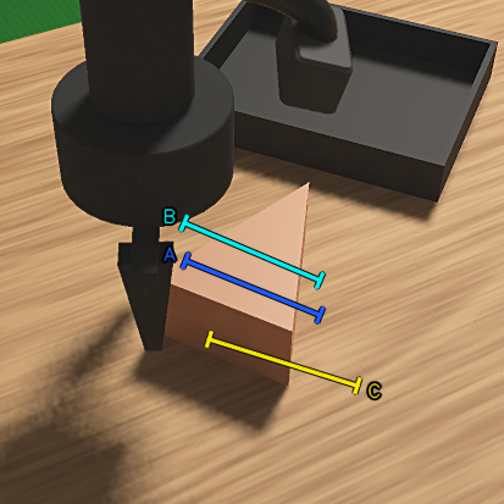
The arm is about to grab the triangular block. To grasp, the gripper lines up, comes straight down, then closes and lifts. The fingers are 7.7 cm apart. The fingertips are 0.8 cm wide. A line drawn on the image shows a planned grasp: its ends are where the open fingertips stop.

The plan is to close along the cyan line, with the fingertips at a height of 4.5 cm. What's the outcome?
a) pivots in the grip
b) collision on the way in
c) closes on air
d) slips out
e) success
c
